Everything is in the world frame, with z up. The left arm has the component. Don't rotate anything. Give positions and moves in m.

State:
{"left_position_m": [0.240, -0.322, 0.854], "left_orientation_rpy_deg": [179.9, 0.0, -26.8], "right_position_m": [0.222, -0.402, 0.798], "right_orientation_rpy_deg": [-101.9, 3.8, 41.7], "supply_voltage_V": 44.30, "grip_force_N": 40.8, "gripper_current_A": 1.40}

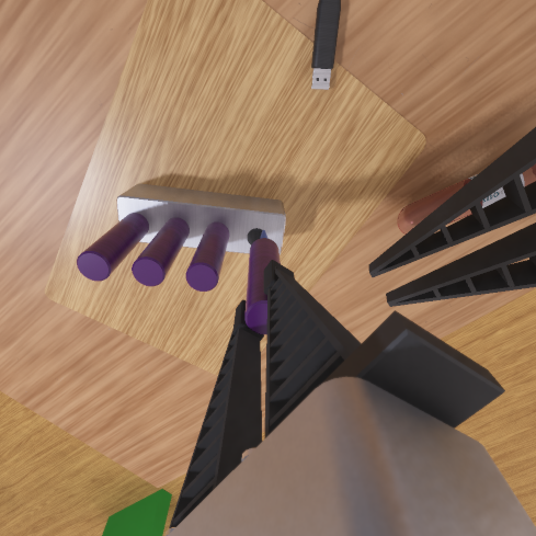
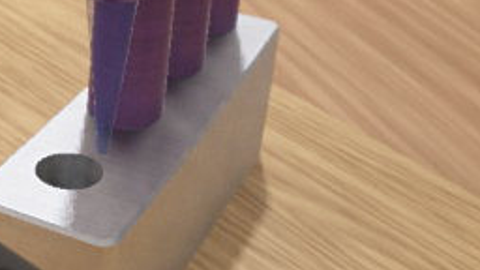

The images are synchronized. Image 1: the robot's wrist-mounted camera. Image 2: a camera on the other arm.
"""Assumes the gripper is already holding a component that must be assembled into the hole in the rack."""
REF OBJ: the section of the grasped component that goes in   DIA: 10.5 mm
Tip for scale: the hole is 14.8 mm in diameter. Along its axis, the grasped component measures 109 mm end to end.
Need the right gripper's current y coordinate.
-0.402 m
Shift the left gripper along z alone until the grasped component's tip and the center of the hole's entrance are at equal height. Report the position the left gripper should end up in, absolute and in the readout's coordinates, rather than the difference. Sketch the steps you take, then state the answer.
Now at [0.240, -0.322, 0.854]
Move by [0.000, 0.000, -0.010]
x: 0.240 + 0.000 = 0.240
y: -0.322 + 0.000 = -0.322
z: 0.854 - 0.010 = 0.844
=> [0.240, -0.322, 0.844]
